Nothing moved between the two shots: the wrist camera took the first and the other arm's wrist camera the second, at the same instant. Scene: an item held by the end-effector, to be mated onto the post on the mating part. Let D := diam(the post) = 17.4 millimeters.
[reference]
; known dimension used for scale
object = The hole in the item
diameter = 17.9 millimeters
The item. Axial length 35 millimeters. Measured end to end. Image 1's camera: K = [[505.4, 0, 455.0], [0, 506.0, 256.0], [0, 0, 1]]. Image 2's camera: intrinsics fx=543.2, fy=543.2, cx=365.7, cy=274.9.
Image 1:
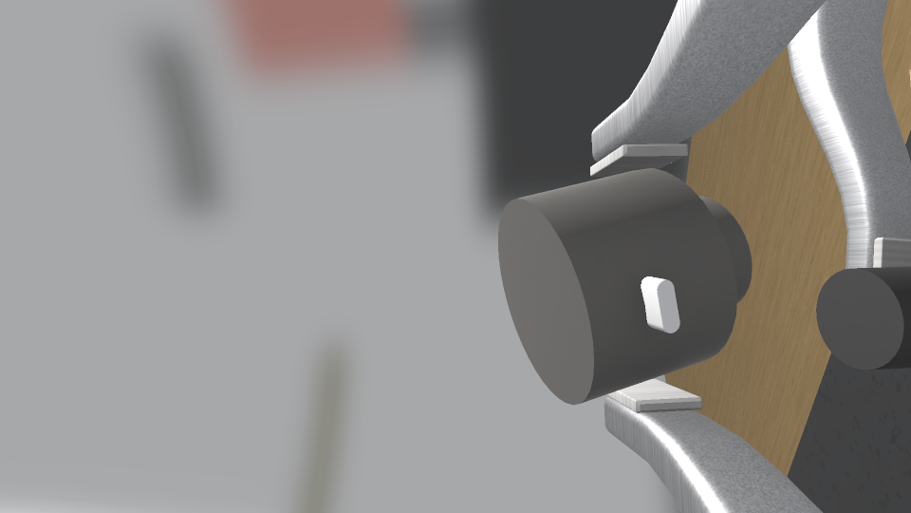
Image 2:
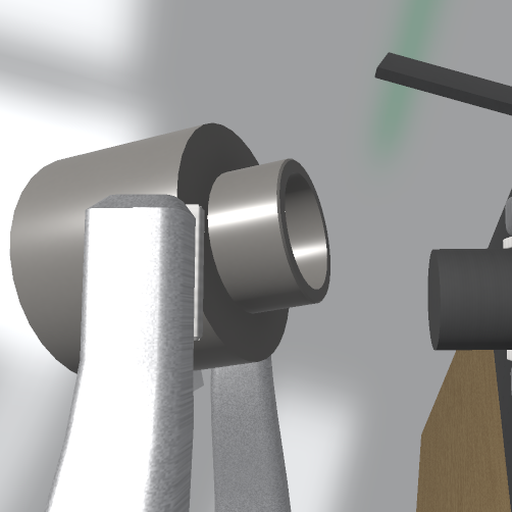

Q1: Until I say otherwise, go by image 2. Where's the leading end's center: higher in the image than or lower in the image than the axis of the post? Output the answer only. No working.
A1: Higher
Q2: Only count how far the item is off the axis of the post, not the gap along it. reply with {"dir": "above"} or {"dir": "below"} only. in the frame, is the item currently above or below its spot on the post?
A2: {"dir": "above"}
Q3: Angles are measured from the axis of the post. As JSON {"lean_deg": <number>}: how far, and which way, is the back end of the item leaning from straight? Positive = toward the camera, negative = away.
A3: {"lean_deg": -12}
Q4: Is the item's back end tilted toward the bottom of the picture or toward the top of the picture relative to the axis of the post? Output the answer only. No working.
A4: Down
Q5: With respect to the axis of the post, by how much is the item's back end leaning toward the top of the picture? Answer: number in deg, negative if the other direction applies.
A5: -9
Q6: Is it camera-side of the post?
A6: Yes.
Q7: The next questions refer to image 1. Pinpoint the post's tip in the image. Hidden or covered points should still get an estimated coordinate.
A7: (855, 318)
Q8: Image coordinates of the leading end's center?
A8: (706, 252)
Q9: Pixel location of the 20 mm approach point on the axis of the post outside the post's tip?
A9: (745, 322)
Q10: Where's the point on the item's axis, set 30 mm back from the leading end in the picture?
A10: (564, 293)
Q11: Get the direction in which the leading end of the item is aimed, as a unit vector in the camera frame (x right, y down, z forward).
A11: [0.95, -0.24, 0.22]
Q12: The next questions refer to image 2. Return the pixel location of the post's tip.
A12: (433, 299)
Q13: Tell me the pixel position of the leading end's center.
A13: (307, 231)
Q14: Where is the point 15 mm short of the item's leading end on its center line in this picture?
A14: (217, 248)
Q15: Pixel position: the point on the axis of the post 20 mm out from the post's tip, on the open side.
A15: (317, 300)
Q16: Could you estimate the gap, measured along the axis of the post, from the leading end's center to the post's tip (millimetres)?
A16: 20.3 mm
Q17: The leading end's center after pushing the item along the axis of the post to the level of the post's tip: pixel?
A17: (442, 229)
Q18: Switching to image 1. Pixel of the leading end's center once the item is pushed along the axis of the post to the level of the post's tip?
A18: (806, 249)
